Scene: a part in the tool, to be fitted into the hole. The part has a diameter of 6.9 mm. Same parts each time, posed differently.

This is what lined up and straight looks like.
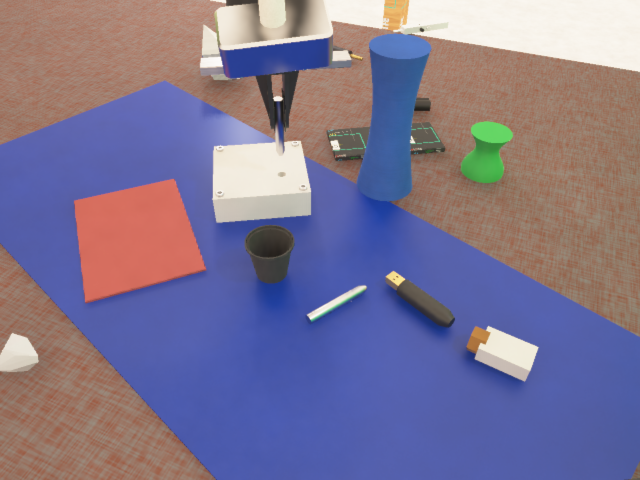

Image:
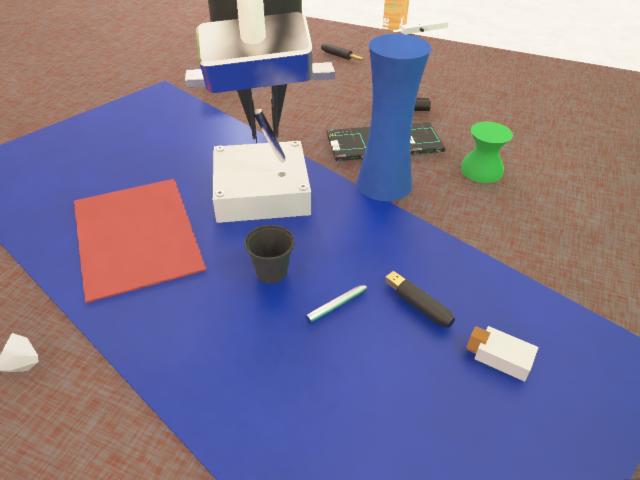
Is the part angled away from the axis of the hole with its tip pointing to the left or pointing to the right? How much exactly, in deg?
right, 21°
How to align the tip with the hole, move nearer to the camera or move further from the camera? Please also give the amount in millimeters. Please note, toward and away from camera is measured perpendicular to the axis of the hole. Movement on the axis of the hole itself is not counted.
nearer, 1 mm
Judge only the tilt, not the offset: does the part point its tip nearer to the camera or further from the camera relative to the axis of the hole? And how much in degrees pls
further, 1°
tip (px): [283, 161]

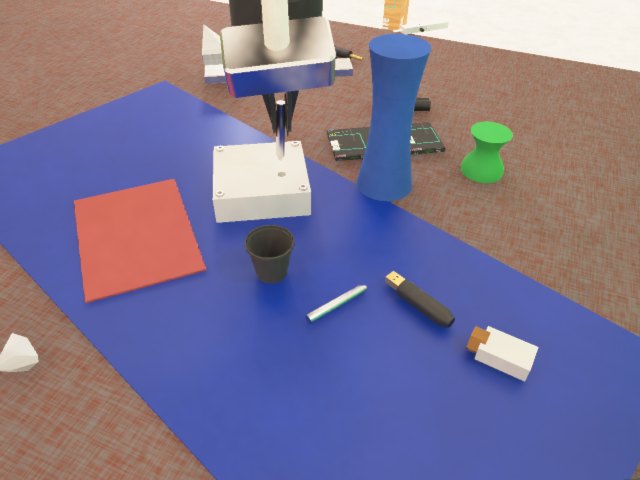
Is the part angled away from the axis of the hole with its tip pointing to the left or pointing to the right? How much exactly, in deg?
left, 3°
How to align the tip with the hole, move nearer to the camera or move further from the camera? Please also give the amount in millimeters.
nearer, 3 mm
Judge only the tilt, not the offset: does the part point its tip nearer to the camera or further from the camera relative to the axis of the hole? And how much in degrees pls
nearer, 4°
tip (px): [280, 159]

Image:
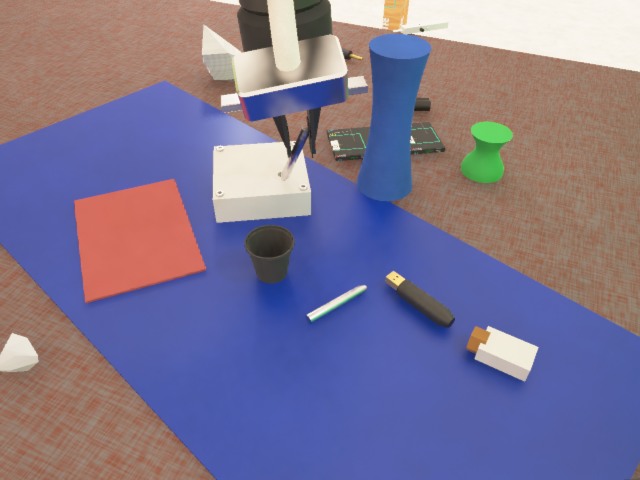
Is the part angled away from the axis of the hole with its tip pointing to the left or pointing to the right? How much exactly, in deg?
left, 23°
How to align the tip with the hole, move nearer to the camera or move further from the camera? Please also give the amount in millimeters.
further, 9 mm
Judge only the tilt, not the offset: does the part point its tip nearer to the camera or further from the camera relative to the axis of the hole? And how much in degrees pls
nearer, 1°
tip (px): [283, 179]

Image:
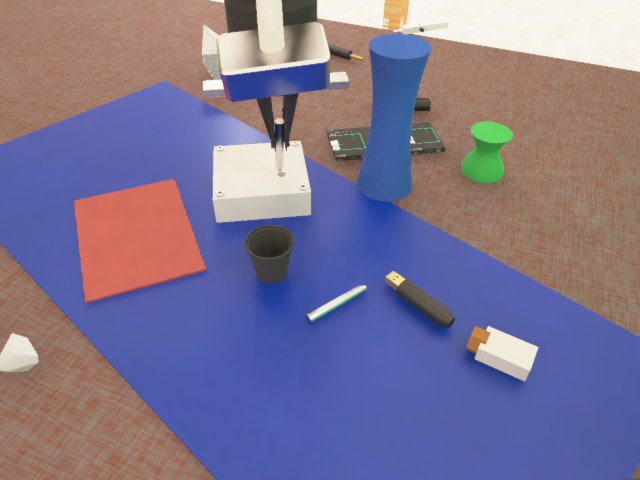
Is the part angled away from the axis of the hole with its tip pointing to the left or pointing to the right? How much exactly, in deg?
left, 2°
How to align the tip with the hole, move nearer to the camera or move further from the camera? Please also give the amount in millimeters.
nearer, 2 mm
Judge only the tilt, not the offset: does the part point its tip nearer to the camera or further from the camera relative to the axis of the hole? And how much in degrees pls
further, 7°
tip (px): [279, 169]

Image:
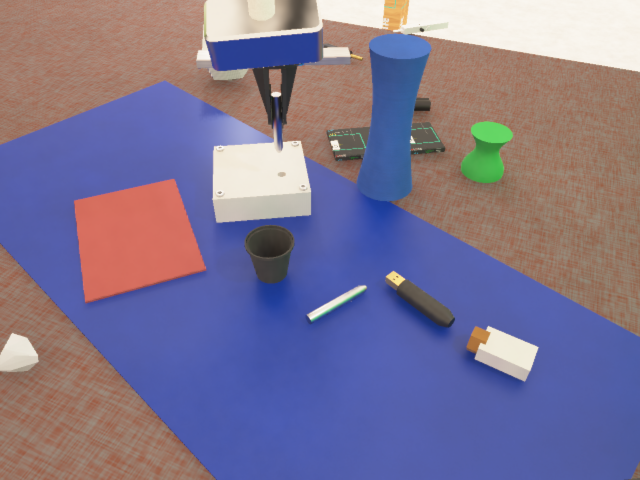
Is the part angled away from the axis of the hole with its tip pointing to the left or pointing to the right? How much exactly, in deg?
0°
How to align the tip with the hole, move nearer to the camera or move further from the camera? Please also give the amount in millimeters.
further, 3 mm
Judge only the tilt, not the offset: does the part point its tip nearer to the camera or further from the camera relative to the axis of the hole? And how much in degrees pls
0°
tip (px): [279, 151]

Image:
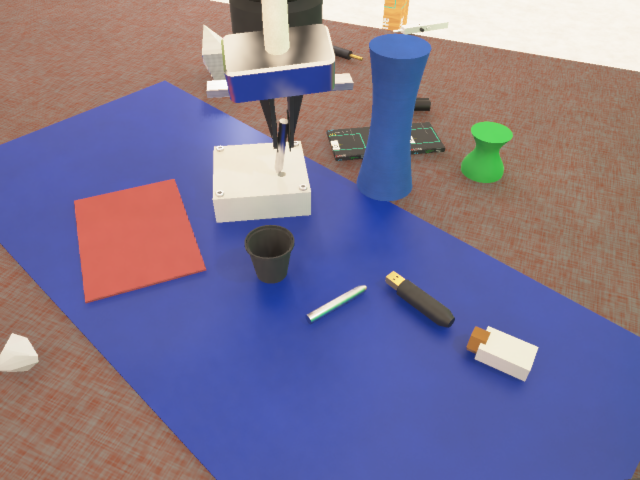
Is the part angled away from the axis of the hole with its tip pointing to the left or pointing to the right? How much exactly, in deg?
left, 8°
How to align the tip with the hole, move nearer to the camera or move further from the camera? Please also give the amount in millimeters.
0 mm
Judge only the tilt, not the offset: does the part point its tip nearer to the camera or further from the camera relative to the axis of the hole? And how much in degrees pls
further, 4°
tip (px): [278, 171]
